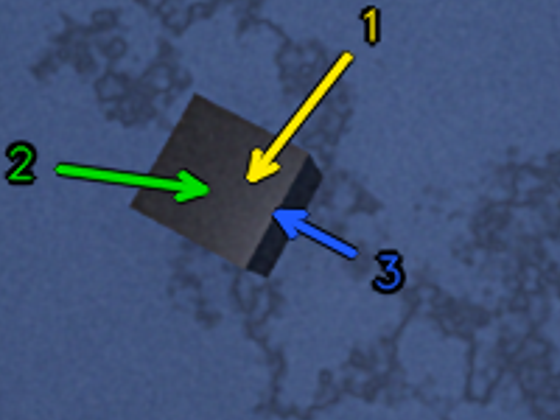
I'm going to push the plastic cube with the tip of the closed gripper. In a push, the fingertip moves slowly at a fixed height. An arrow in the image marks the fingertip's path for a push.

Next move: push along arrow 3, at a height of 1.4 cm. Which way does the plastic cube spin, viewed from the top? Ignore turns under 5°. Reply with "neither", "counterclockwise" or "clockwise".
neither
